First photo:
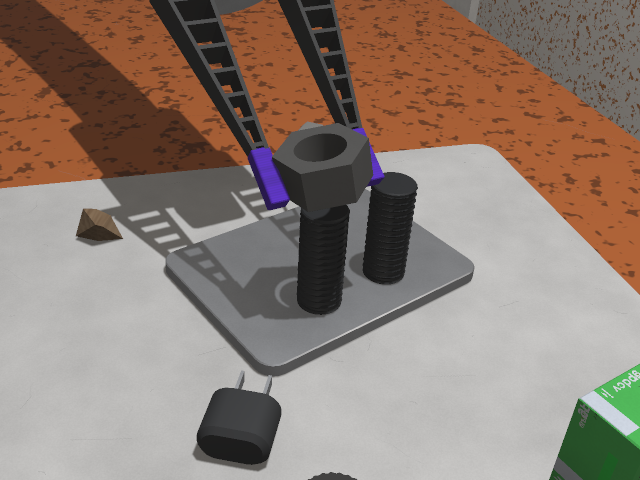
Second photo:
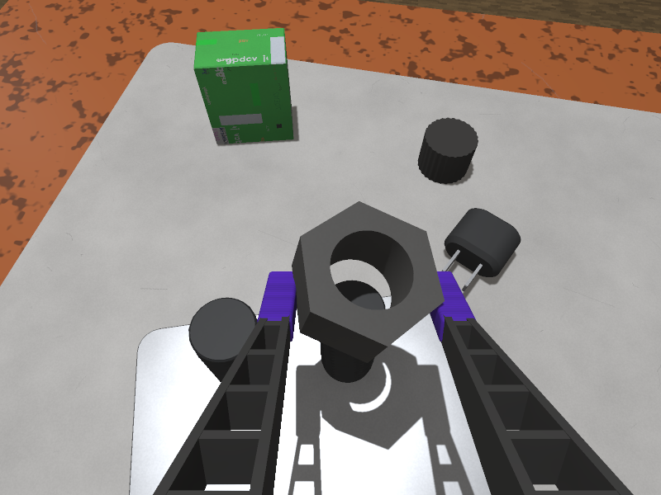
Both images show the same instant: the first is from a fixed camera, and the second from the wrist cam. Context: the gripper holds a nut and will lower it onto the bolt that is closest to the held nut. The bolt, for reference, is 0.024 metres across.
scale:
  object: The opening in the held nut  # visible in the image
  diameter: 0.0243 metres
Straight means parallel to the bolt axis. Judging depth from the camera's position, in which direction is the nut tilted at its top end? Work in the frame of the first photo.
Toward the camera's position
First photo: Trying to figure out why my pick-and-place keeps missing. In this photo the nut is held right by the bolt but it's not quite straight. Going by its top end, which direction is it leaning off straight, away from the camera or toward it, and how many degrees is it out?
Toward the camera, 3°
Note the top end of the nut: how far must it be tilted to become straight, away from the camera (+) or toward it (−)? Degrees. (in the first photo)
3°
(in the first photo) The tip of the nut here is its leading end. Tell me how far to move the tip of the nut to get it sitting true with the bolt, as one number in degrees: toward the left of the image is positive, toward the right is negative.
11°
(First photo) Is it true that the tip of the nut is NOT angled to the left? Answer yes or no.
yes
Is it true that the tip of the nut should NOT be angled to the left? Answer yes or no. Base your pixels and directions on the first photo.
no
